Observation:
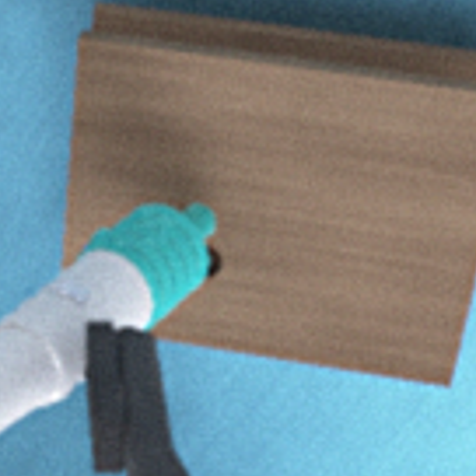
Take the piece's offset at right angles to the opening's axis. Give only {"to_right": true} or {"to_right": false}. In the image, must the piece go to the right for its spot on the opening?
{"to_right": true}
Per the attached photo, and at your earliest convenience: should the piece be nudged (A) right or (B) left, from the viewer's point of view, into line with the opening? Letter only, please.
A
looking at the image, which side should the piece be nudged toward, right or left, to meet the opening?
right
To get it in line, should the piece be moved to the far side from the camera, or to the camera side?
To the far side from the camera, 5.2 mm.
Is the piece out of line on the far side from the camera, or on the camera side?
On the camera side, 5.2 mm.
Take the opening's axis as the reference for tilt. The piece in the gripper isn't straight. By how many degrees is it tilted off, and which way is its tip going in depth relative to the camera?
4.7°, tip toward the camera
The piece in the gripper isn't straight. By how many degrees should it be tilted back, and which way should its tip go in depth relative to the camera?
4.7°, tip away from the camera
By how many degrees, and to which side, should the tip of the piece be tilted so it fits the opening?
20.7° to the left
